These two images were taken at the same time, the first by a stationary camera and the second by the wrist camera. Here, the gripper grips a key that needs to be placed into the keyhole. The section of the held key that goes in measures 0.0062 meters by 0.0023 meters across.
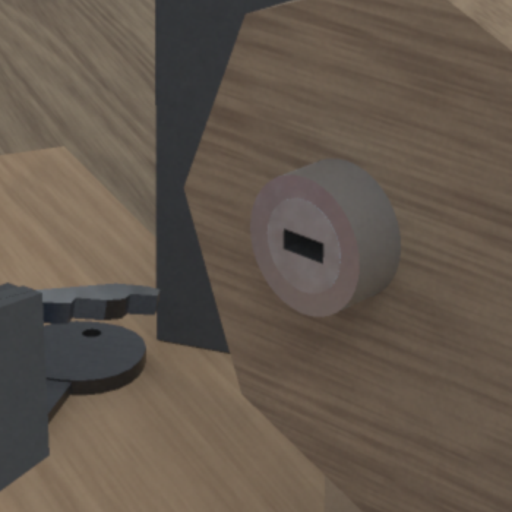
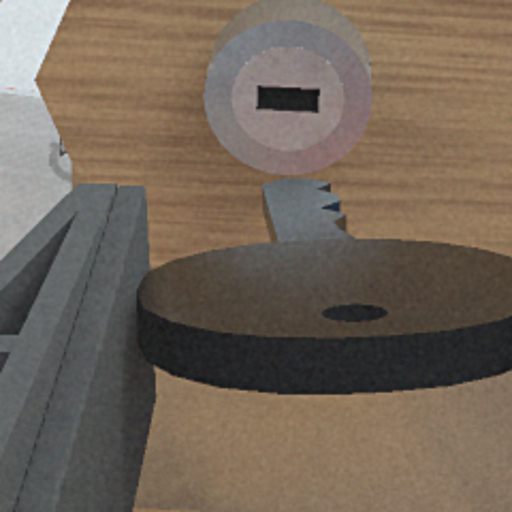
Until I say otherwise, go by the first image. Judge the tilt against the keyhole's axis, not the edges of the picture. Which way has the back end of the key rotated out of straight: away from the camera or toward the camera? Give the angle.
Toward the camera, 13.1°
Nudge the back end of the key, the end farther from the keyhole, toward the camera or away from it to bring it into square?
Away from it
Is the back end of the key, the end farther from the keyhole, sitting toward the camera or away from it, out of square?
Toward the camera
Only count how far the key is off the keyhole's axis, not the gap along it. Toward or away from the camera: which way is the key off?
Toward the camera
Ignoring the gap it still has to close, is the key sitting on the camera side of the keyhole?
Yes
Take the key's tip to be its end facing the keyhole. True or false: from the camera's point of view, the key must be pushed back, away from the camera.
True
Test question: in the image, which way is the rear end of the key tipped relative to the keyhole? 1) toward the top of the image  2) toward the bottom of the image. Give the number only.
1
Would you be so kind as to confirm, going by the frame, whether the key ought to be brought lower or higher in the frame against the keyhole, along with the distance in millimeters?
Lower, 1 mm
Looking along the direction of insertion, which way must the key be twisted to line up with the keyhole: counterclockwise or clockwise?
clockwise
